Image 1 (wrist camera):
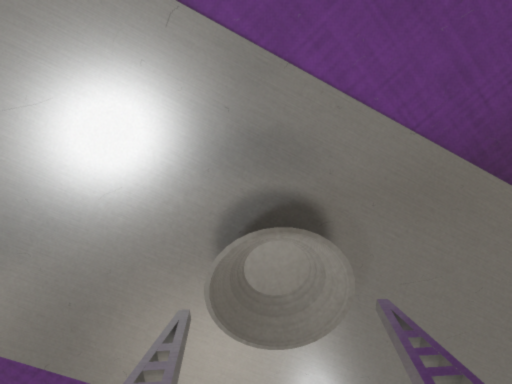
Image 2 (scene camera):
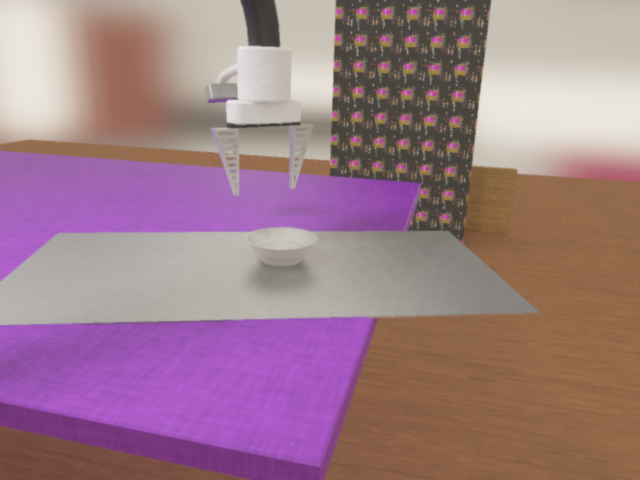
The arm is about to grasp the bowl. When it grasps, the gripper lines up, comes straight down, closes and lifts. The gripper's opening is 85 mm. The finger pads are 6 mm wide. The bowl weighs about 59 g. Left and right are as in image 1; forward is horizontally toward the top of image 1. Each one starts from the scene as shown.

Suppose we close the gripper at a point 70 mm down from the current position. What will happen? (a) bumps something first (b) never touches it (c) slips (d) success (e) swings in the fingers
c

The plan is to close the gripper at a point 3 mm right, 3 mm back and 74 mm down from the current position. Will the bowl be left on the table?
Yes.
